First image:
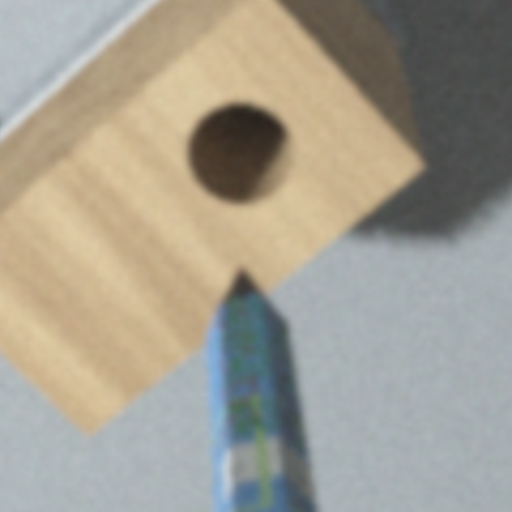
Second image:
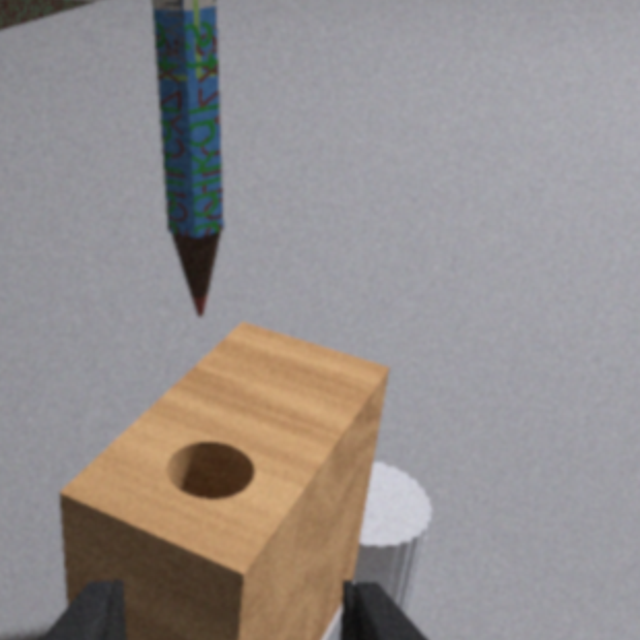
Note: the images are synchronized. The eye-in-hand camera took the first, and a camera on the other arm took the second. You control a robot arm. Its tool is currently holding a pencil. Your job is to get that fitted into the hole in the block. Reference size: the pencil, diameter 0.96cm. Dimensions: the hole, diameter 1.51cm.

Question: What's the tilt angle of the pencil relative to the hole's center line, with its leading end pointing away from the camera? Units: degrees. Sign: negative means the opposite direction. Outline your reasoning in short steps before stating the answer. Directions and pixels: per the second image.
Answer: If it were straight, the pencil would be seen about 60° from end-on
It's seen about 60° from end-on
Its tail end leans 60 - 60 = 0°
So: 0
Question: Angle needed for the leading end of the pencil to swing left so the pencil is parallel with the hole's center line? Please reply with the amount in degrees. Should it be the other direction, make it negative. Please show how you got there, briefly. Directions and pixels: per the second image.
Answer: Leading end at (200, 315)
30 mm back along its center line: (191, 133)
If it were straight, that would be at (207, 133)
The difference has a component of 15.8 px left
At about 7.03 px/mm, that's 15.8 / 7.03 = 2.2 mm
Its tail end leans asin(2.2 / 30) = 4° that way, so its leading end points right
So: +4
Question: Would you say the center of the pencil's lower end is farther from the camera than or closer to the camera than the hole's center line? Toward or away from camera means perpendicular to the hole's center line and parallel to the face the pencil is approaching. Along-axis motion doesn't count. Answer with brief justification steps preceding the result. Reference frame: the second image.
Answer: The second image: leading end at (200, 315), hole at (210, 469)
The first image: leading end at (241, 270), hole at (240, 154)
Let g be the gap along the axis, d the offset away from the second image's camera, and s the offset to the right in the second image
s ≈ -2.8 mm
In the second image it looks 24.2 mm out along the axis: 0.76 g + 0.65 d + 0.01 s = 24.2
In the first image it looks 14.4 mm out along the axis: 0.33 g + 0.91 d - 0.25 s = 14.4
Solving: g = 27.5 mm, d = 5.1 mm
So: farther
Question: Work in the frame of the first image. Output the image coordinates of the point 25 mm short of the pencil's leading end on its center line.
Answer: (251, 366)
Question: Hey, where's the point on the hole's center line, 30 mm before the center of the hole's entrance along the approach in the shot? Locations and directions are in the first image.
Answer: (233, 236)
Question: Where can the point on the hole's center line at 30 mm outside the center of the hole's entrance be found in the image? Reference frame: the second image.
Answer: (218, 318)
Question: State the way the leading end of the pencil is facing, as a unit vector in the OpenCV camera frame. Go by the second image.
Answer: [0.04, 0.86, 0.52]
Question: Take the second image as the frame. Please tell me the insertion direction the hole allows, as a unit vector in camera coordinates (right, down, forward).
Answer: [-0.03, 0.86, 0.51]
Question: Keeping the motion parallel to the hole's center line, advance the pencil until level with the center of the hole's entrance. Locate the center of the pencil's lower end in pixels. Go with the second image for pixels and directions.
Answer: (195, 449)
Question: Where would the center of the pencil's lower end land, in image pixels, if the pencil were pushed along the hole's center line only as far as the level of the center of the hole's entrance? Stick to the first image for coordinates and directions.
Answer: (247, 192)
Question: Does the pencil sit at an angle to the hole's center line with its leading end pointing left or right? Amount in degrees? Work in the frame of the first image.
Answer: 4 degrees left
